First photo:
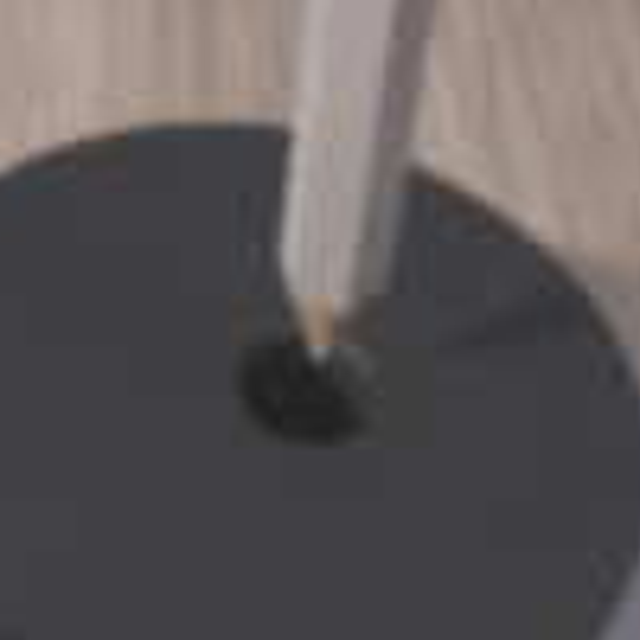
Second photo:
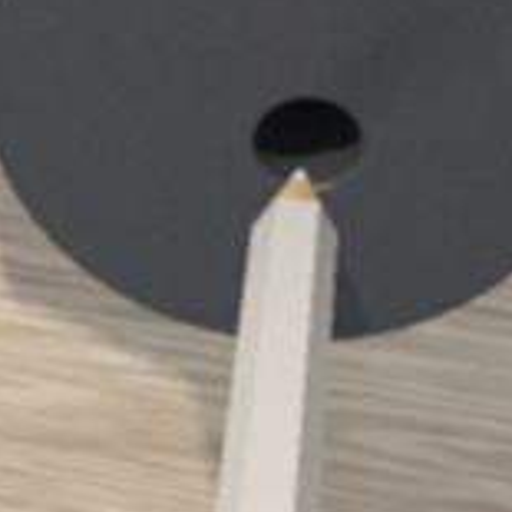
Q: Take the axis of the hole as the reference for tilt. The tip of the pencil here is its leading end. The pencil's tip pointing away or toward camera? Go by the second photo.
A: away
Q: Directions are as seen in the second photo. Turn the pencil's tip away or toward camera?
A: toward
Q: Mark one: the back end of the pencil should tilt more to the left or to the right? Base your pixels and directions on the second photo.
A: right
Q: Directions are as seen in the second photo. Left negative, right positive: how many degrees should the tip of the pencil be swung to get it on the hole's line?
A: -2.0°
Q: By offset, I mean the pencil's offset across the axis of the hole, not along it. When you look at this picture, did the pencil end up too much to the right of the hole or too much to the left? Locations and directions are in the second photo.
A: left
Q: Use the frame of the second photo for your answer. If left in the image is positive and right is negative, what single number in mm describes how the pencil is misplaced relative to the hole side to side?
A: +0.8 mm
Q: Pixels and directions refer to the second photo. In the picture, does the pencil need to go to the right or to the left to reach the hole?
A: It needs to go to the right.
